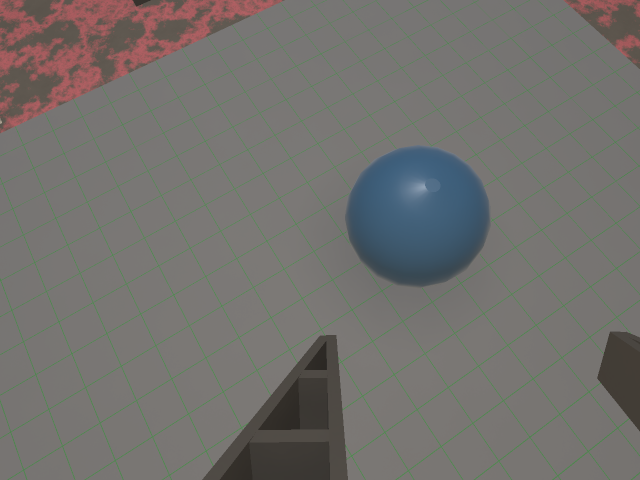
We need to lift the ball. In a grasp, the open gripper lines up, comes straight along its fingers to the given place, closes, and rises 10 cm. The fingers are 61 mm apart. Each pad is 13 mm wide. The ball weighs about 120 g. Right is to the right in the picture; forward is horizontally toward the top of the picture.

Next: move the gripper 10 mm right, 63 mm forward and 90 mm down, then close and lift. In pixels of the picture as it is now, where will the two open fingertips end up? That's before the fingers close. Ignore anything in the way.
[348, 234] and [474, 233]

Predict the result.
A finger hits the ball on the way in.

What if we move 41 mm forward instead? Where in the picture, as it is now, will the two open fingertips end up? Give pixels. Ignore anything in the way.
[334, 196] and [567, 193]
